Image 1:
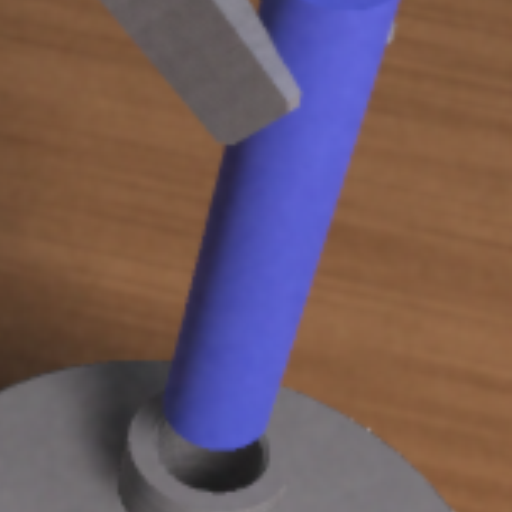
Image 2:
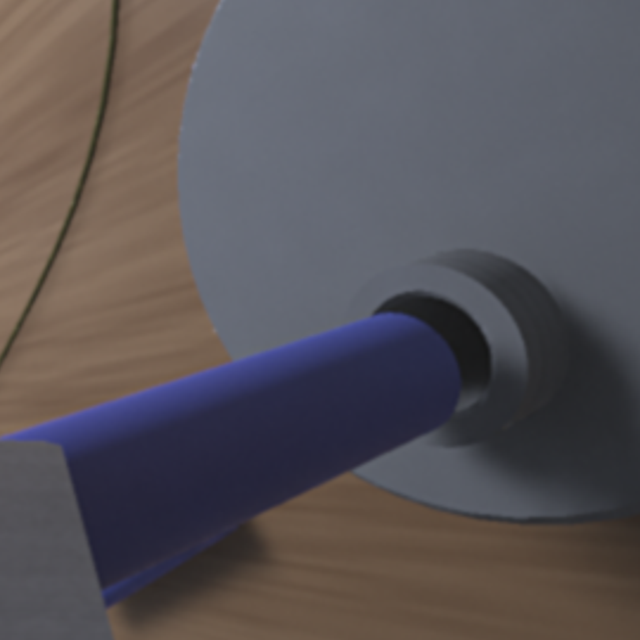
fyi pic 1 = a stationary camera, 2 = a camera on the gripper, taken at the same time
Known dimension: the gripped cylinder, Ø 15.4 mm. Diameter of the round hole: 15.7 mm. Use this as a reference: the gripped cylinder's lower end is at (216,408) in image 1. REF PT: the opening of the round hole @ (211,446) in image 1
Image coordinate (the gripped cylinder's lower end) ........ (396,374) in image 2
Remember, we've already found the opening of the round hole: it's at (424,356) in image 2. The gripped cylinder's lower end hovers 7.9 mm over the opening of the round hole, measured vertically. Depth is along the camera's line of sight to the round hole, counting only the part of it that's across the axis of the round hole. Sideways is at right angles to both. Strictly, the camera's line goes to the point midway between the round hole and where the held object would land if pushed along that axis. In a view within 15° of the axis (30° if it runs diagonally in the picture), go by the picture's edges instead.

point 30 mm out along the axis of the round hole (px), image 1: (254,305)
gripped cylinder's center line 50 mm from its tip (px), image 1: (286,154)
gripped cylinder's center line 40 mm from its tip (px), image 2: (159,469)
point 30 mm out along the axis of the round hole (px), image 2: (270,423)
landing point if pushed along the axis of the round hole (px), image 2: (432,359)
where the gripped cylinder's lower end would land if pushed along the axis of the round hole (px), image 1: (205,442)
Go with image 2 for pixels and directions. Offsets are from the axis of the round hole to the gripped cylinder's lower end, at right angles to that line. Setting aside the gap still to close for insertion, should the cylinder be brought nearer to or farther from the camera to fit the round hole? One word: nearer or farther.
farther
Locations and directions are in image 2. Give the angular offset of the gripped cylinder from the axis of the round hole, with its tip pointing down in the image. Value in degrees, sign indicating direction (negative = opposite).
1
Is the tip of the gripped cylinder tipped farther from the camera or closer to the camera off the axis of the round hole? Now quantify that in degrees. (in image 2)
farther, 1°
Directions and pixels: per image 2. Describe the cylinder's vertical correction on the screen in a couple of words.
Move it up
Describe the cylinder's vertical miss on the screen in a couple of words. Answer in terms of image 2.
Too far down
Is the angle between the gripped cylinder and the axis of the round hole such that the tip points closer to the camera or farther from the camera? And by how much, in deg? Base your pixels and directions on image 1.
farther, 1°
